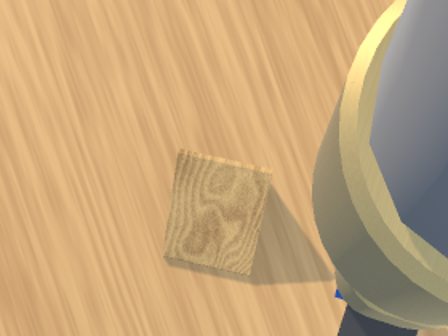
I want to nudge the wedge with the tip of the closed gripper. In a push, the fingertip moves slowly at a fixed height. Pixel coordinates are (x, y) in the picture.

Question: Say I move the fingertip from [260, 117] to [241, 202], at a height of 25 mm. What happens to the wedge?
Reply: It slides, and turns clockwise by about 30° (seen from above).
